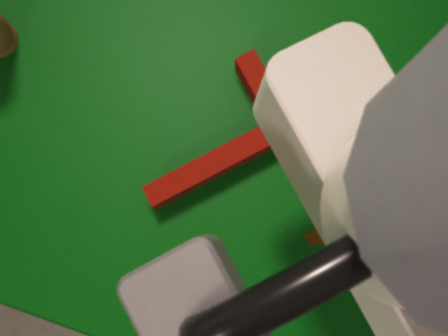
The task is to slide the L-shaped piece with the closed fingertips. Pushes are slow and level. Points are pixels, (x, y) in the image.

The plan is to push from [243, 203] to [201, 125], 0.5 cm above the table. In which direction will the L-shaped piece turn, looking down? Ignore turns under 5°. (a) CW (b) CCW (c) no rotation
a
